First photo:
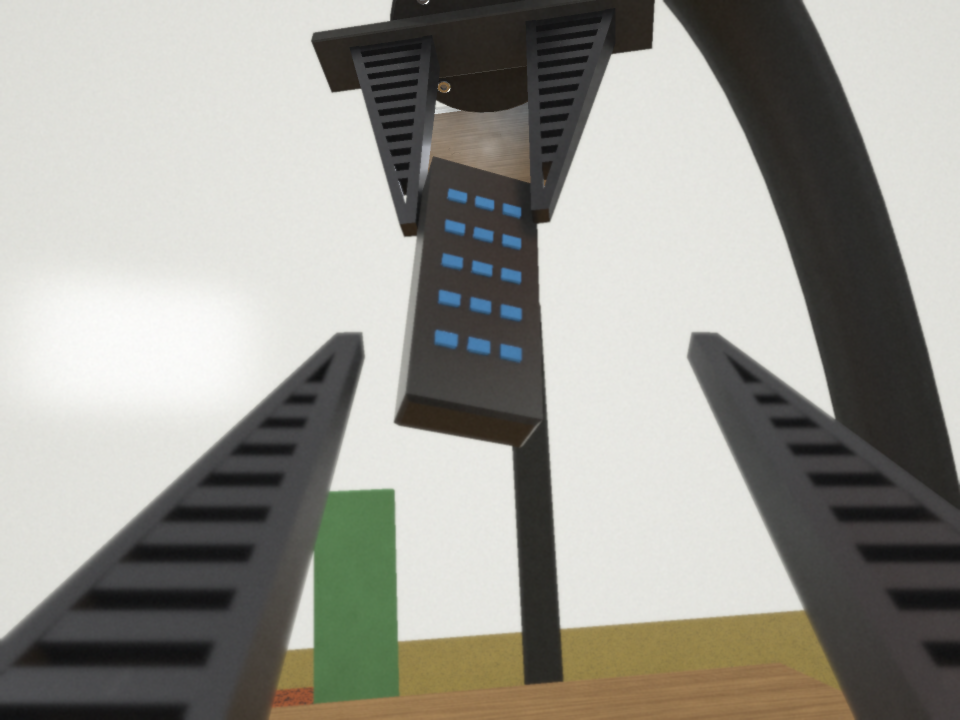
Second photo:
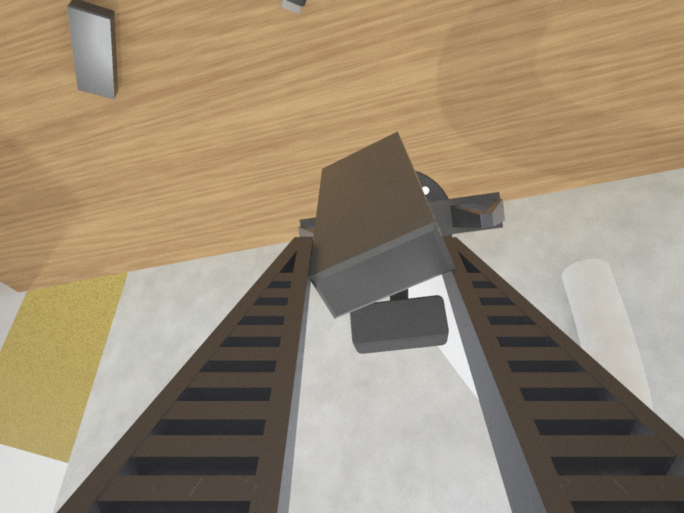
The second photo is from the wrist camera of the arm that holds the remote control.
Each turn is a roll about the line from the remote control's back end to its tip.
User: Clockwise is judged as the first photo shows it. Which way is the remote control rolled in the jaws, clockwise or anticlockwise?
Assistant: clockwise
